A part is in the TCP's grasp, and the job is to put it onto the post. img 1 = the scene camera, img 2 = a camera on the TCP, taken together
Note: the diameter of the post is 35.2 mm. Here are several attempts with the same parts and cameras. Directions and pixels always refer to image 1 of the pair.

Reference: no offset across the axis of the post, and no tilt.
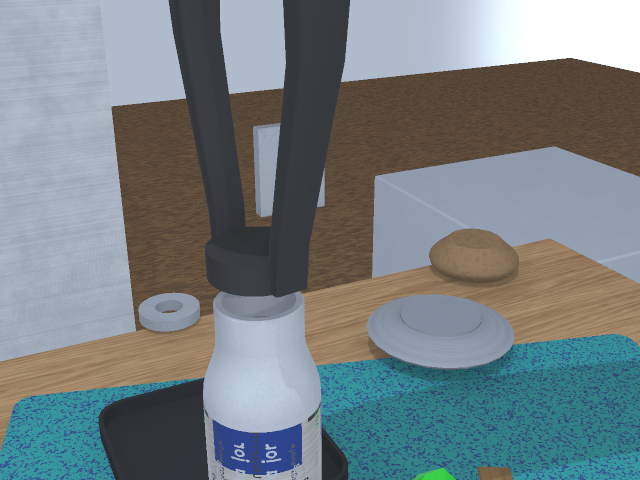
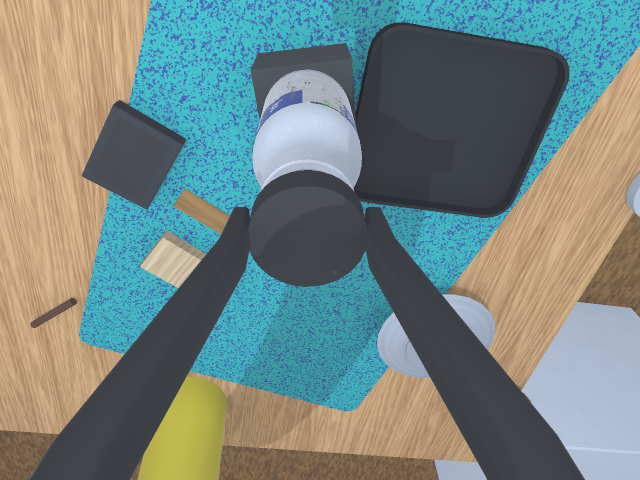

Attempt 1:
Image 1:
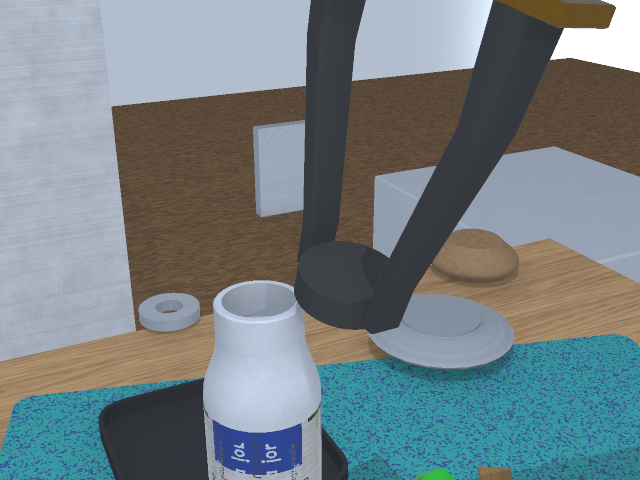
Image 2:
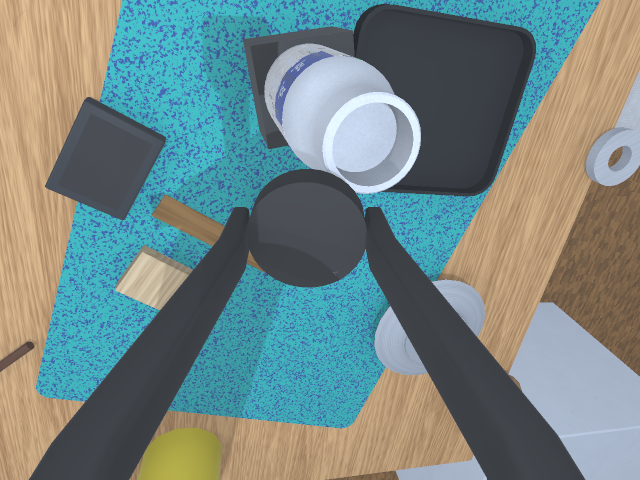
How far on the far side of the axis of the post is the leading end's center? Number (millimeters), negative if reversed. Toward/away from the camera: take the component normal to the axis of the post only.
-7.3
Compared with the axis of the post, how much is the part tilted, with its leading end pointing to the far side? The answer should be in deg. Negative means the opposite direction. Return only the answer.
11
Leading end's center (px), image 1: (344, 295)
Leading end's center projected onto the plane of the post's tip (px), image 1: (344, 307)
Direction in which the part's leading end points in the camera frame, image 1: [-0.15, 0.82, 0.56]

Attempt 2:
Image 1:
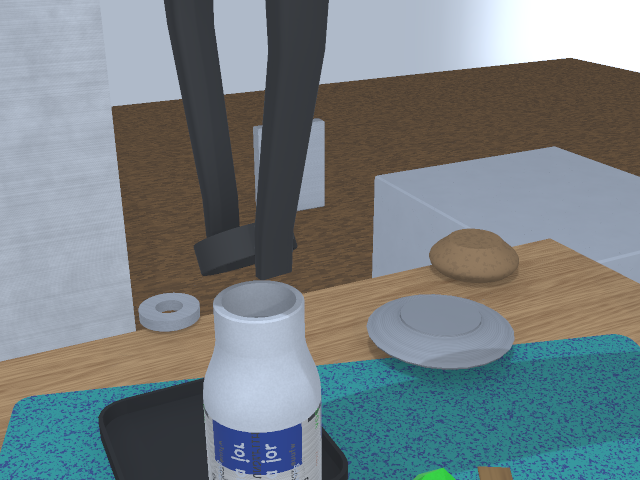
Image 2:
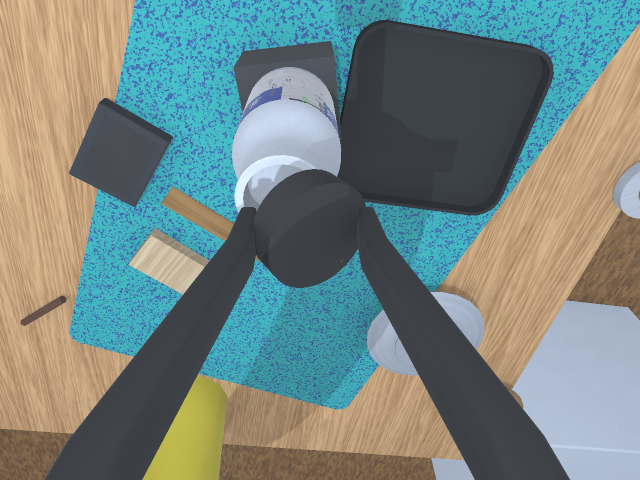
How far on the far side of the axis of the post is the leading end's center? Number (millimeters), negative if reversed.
6.5
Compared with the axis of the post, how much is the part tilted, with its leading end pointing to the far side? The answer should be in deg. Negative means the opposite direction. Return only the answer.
-30
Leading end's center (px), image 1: (250, 261)
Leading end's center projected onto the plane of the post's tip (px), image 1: (251, 292)
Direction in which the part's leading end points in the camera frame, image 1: [0.29, 0.95, -0.09]

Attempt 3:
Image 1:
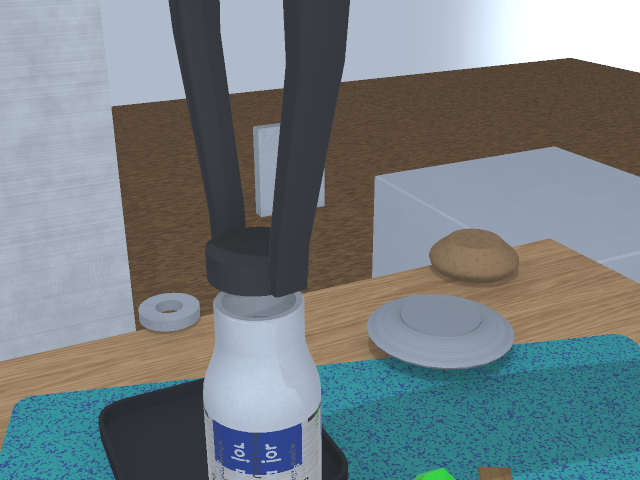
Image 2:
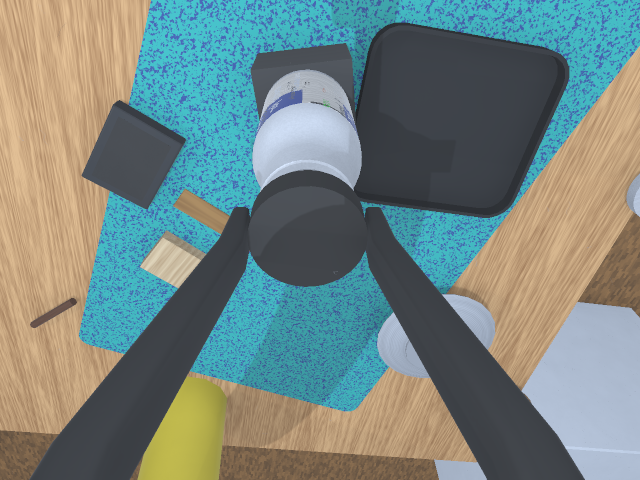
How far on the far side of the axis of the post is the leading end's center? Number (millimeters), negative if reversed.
0.0
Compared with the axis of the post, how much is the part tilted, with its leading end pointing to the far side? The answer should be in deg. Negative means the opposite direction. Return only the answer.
0
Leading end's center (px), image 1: (257, 273)
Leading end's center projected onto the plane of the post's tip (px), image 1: (258, 299)
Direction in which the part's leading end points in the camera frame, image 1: [0.01, 0.92, 0.39]
